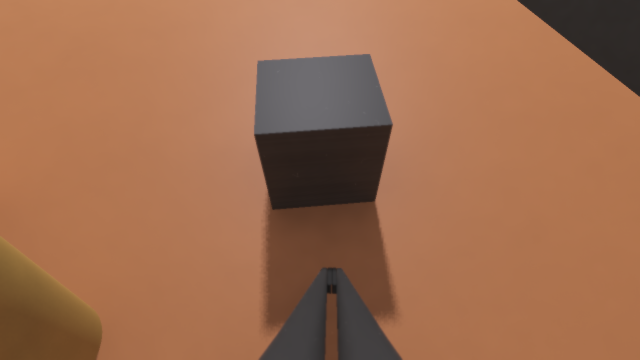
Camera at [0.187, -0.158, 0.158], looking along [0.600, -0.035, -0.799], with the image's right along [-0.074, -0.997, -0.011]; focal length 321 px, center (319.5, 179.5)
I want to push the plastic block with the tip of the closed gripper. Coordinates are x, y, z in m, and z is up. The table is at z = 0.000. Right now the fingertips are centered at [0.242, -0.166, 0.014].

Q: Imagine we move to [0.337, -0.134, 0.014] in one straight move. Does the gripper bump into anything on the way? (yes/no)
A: yes
